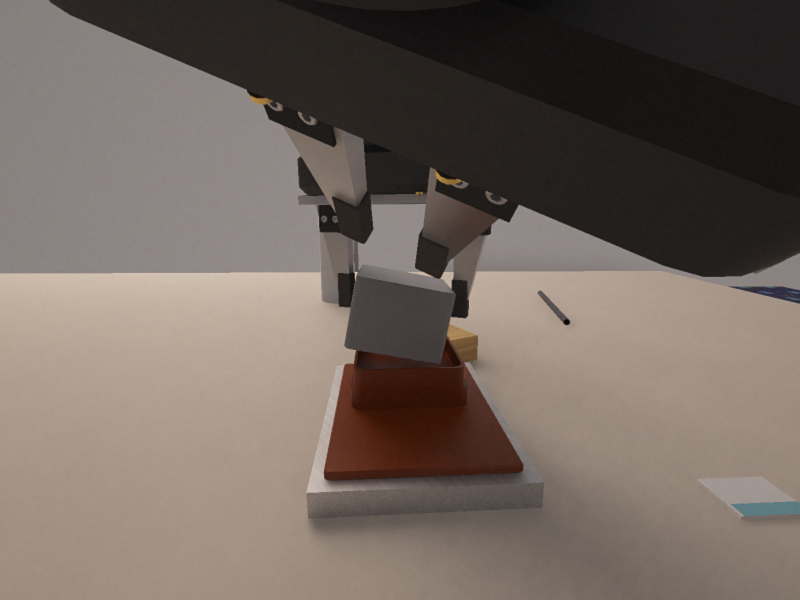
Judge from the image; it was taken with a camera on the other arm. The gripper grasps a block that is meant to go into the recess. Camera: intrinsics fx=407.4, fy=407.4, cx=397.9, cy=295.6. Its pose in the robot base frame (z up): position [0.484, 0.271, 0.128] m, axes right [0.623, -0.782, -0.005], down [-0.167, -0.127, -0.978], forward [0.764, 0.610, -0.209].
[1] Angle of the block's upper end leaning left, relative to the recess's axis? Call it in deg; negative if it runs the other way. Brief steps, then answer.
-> Leading end at x=392, y=341
30 mm back along its center line: x=401, y=295
If it were straight, that would be at x=391, y=295
The difference has a component of 9.5 px right
At about 1.62 px/mm, that's 9.5 / 1.62 = 5.9 mm
Its upper end leans asin(5.9 / 30) = 11° that way, so its leading end points left
So: -11

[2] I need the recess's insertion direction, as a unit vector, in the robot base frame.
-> [0.00, 0.00, -1.00]

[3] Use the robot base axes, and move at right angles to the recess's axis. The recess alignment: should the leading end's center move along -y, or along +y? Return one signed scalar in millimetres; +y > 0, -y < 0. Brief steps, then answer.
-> Move right ≈ 8.8 mm, along [0.62, -0.78, 0.00]
Move farther from the camera ≈ 2.3 mm, along [0.78, 0.62, 0.00]
y: 8.8 × -0.78 + 2.3 × 0.62 = -5.4 mm
So: -5.4

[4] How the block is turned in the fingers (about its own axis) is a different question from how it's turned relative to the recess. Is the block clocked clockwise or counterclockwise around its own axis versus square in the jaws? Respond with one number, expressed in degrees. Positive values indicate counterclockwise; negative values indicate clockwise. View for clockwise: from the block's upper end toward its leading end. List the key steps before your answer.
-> Across its leading end, its midline runs from x=348, y=334 to x=434, y=349
Square in the fingers, that would run from x=353, y=329 to x=433, y=354
So it's rolled about 23° counterclockwise
So: 23

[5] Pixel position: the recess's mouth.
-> x=405, y=349

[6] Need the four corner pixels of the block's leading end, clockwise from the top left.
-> x=352, y=322, x=430, y=336, x=440, y=364, x=344, y=348

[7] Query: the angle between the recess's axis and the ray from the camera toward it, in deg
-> 70

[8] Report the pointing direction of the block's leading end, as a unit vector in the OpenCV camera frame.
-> [-0.19, 0.96, 0.19]

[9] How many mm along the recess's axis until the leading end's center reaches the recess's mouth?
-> 6.3 mm

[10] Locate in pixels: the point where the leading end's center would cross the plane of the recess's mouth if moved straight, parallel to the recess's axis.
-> x=392, y=351

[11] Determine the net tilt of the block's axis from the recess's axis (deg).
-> 11
